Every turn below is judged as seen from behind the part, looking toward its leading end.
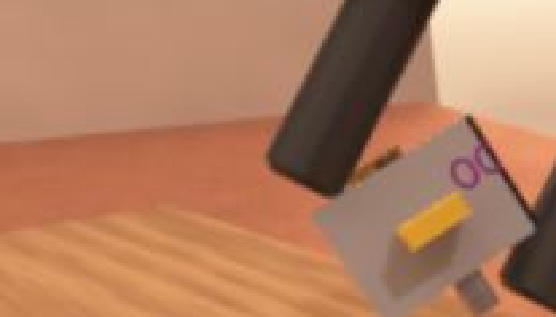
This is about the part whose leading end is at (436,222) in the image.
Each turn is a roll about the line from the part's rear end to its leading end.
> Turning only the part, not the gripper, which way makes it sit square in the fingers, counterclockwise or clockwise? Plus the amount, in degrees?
Clockwise, 30 degrees
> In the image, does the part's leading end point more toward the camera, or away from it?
Toward
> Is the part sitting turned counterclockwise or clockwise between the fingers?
Counterclockwise
